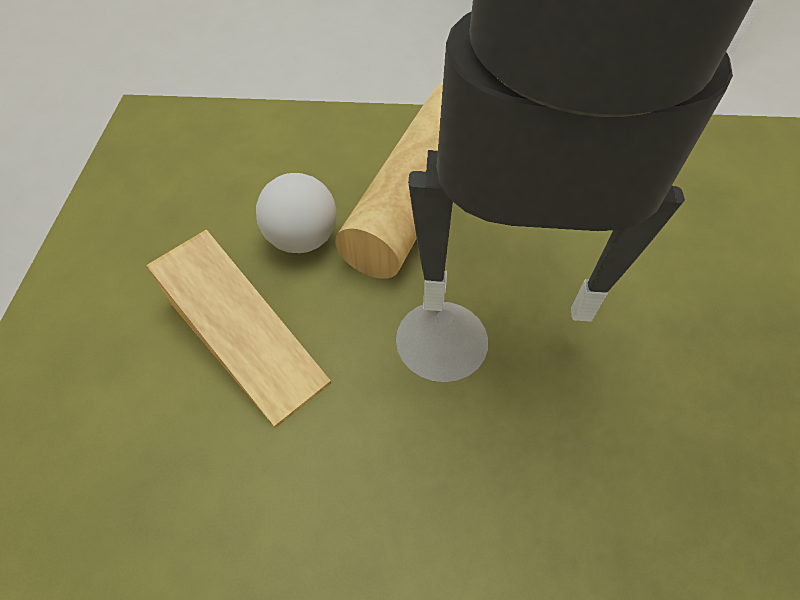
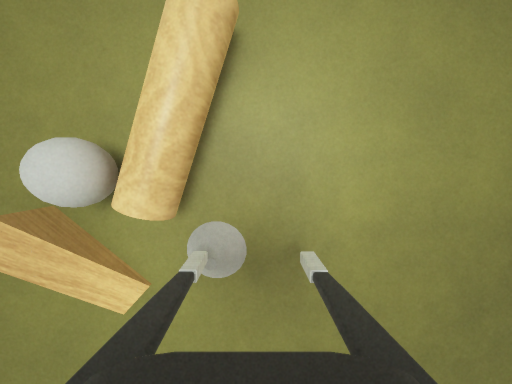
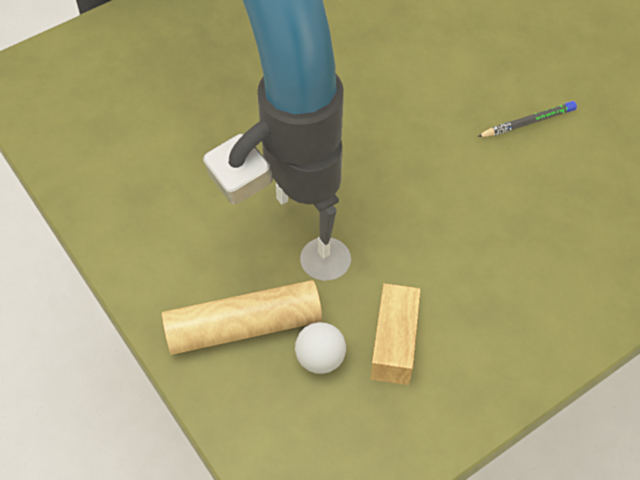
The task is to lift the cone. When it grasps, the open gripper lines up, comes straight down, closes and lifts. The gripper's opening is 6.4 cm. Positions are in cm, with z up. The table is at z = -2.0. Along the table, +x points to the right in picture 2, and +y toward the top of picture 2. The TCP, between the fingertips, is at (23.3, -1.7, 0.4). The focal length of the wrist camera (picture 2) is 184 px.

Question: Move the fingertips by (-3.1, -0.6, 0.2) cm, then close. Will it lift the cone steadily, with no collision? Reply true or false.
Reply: false

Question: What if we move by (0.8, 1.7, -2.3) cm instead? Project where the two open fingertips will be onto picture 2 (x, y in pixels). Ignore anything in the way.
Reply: (224, 222) and (303, 223)

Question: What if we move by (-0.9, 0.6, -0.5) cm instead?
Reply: (196, 245) and (286, 246)
